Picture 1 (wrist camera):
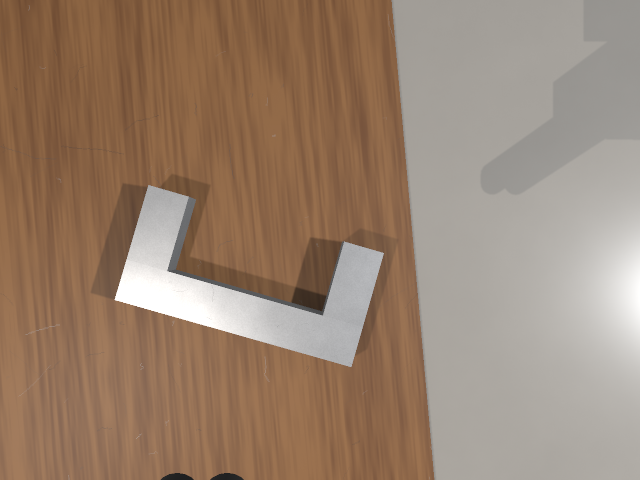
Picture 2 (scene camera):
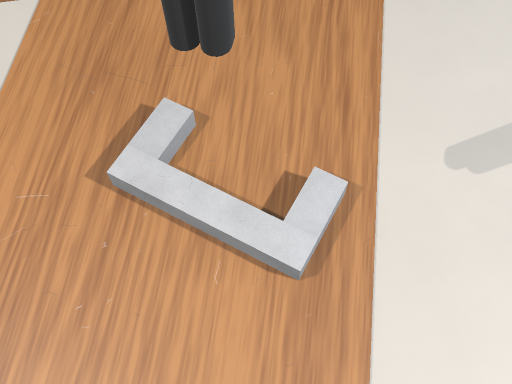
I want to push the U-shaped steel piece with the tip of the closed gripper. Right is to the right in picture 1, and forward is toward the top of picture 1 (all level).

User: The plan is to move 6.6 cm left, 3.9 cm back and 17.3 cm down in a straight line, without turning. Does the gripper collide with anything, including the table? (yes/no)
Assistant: no
